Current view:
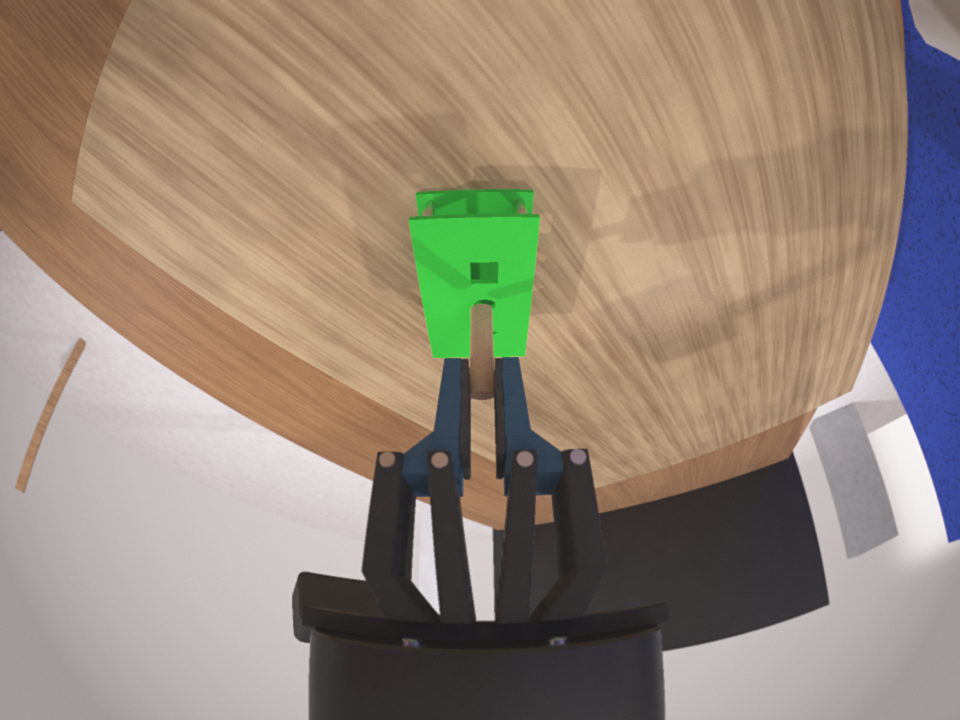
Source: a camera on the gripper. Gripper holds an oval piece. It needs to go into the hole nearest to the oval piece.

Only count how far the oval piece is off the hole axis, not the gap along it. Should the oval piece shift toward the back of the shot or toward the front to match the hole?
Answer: Toward the back
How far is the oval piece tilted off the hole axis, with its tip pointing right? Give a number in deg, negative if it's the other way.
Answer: 0.0
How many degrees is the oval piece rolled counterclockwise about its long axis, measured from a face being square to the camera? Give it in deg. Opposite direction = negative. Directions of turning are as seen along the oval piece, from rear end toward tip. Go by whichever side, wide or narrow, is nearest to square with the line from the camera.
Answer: 0.6
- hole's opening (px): [484, 305]
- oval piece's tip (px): [481, 308]
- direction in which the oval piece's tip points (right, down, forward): [-0.01, -0.80, 0.60]
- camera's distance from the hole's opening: 16.4 cm
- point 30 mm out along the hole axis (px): [485, 361]
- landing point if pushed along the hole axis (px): [481, 298]
